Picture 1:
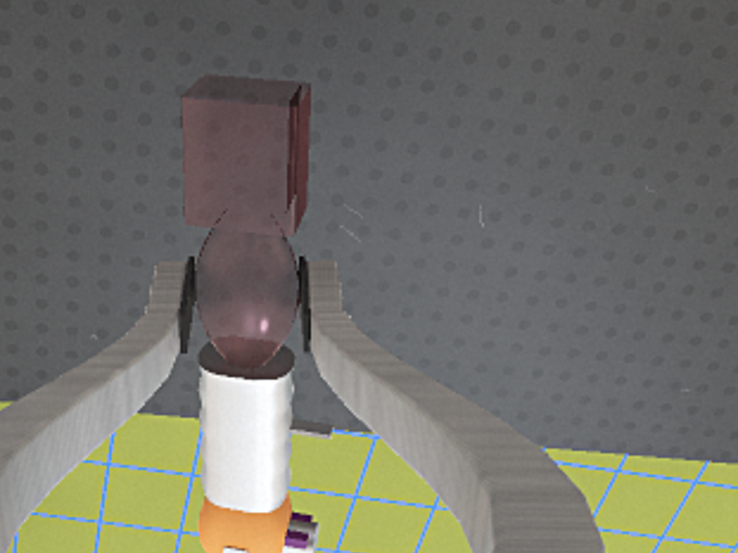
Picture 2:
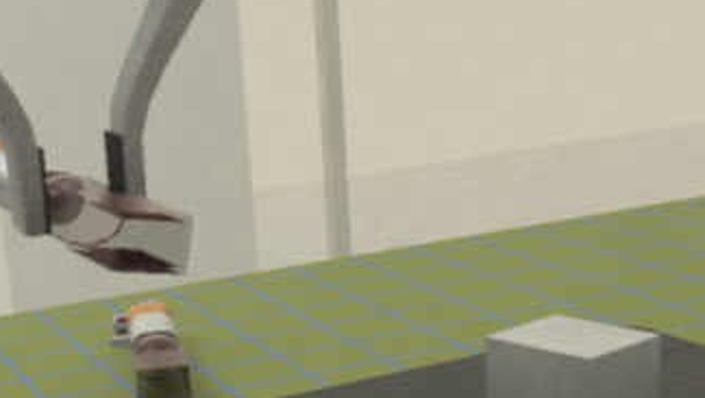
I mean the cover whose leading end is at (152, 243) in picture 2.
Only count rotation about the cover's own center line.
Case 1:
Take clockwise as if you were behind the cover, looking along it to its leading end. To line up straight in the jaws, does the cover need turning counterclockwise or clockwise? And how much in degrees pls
clockwise, 13°

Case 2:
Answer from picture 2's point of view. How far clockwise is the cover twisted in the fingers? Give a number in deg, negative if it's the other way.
13

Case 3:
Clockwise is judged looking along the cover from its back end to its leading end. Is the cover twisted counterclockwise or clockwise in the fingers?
counterclockwise
